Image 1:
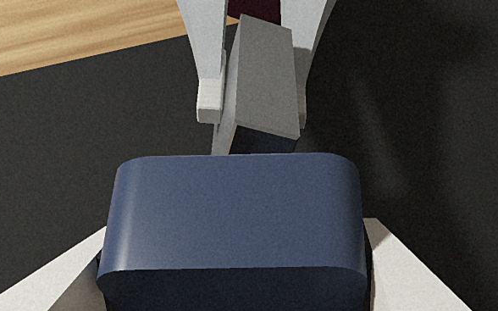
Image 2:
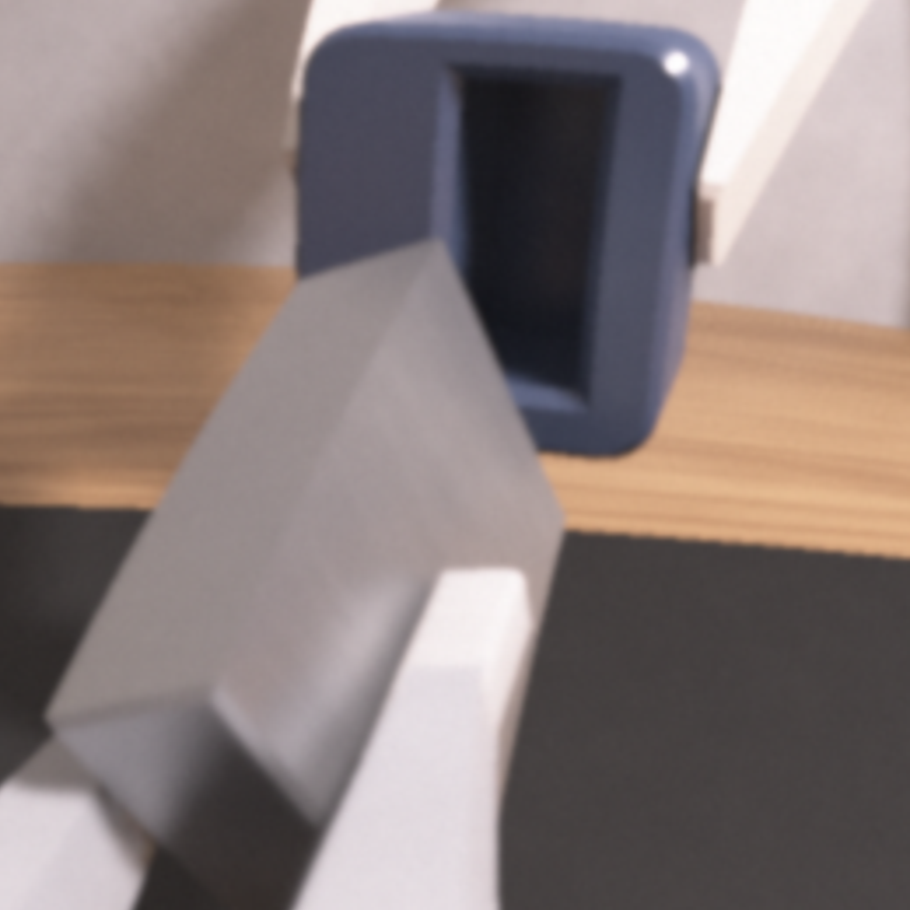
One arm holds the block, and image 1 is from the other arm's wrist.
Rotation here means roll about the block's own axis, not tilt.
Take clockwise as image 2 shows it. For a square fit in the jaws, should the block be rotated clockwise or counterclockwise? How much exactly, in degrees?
Clockwise, 13°
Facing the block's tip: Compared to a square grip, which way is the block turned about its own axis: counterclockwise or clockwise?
Clockwise
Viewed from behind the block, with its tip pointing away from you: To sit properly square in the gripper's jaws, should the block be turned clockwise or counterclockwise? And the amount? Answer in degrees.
Clockwise, 13°
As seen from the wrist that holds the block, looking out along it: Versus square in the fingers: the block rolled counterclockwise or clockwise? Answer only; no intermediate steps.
Counterclockwise
